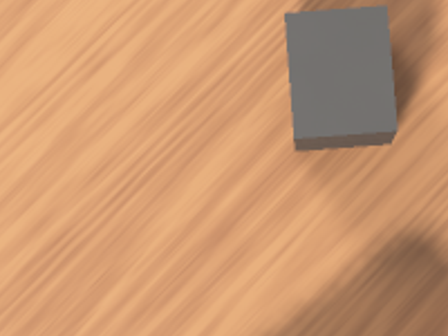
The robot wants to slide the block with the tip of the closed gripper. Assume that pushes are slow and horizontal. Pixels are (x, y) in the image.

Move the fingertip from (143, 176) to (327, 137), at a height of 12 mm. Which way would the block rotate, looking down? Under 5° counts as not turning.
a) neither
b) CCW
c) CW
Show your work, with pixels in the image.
In the image, it goes mostly right.
The center of mass is at (339, 80).
The push's line passes below the center of mass.
Pushing right, below the center of mass, turns it counterclockwise.
Answer: b
